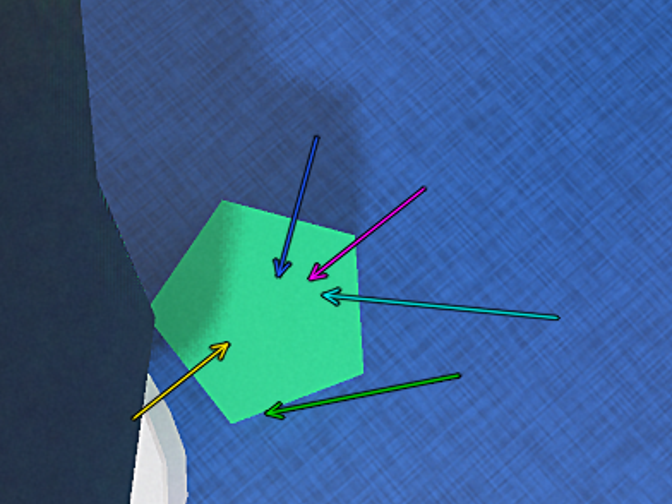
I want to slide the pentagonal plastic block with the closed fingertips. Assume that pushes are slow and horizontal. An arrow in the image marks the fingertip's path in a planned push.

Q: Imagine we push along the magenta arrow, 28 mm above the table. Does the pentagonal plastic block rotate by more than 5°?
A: No
